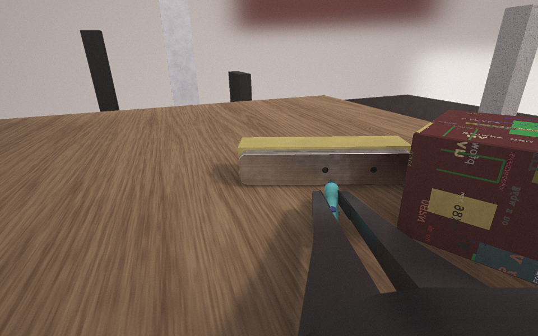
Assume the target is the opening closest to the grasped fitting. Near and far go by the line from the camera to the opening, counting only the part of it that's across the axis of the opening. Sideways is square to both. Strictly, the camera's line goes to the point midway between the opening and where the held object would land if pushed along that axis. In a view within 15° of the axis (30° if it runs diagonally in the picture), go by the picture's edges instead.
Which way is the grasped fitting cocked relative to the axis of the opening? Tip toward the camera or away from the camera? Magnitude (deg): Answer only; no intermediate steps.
toward, 5°
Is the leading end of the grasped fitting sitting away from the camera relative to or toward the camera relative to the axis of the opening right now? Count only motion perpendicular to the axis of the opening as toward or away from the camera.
toward
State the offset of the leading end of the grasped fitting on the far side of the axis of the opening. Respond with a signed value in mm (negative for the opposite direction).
-1.6
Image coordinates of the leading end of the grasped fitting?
[331, 183]
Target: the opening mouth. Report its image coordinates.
[325, 170]
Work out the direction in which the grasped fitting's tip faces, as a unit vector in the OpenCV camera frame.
[0.18, -0.52, 0.83]
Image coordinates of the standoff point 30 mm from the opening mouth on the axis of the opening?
[332, 188]
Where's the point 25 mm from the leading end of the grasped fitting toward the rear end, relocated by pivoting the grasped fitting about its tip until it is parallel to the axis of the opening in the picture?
[338, 202]
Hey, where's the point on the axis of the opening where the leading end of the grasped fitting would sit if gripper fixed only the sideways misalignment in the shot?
[331, 185]
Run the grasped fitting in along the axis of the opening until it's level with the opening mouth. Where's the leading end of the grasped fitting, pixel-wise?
[325, 168]
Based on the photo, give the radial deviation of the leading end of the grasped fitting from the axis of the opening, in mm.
1.7 mm
